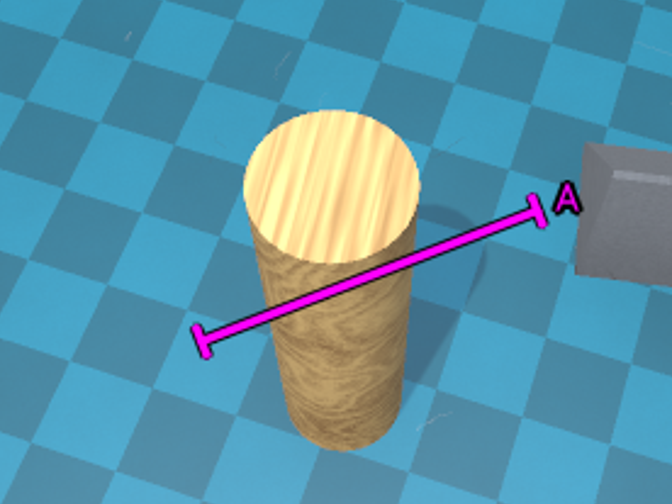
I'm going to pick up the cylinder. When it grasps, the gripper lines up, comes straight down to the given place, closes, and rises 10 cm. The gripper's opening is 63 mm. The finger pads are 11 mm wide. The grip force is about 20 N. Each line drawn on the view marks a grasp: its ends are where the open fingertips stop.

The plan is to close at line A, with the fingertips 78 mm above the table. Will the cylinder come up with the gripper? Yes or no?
Yes
